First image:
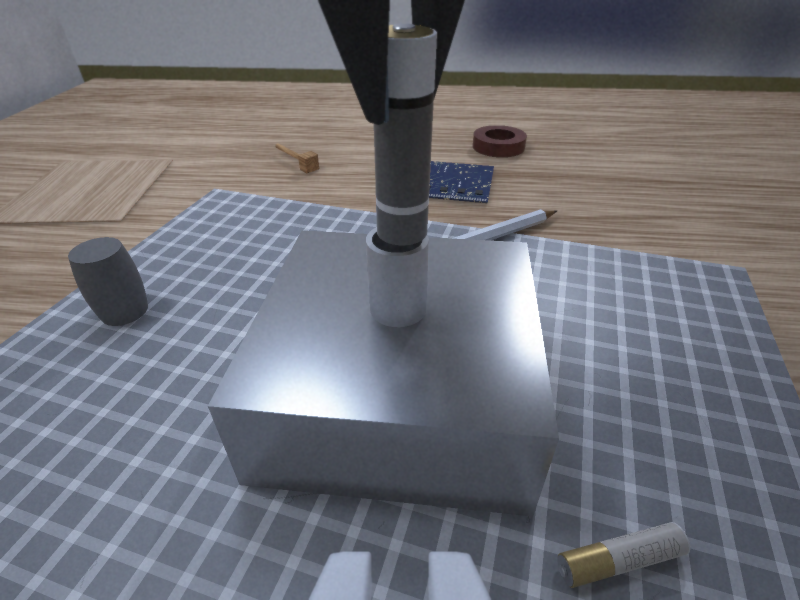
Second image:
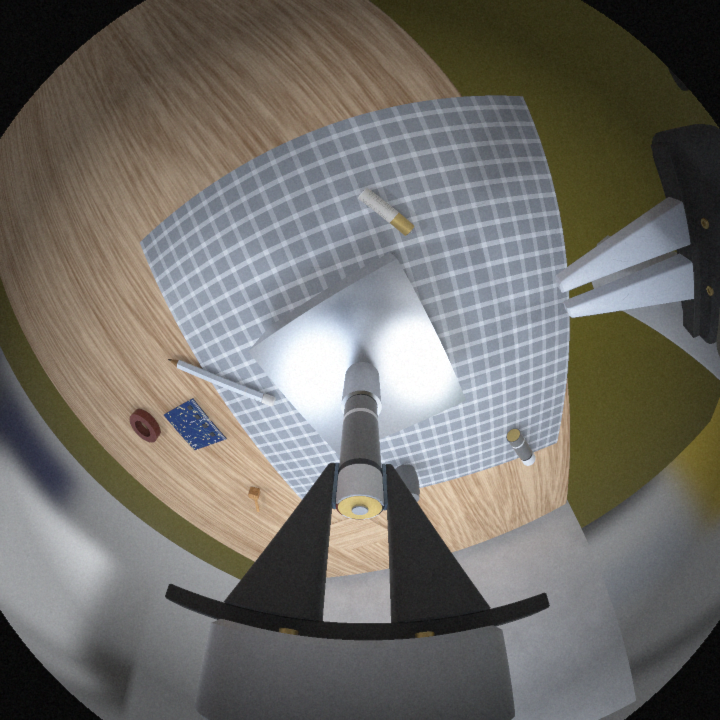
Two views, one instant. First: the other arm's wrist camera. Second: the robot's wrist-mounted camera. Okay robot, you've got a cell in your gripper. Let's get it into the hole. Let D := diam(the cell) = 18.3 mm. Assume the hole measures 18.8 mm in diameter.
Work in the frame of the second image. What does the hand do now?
Shift the cell 2 mm further from the camera. Then guide it straight in.
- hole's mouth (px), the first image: (397, 238)
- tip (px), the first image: (402, 232)
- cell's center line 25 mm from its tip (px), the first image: (402, 167)
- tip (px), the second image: (360, 408)
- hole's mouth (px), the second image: (361, 407)
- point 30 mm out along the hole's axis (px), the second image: (360, 444)
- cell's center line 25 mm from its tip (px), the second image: (360, 438)
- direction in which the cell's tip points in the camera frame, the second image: [0.00, -0.48, 0.88]
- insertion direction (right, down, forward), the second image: [0.01, -0.51, 0.86]
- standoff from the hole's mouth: 3 mm
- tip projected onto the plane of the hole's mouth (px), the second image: (360, 404)
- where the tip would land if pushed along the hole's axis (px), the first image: (402, 240)
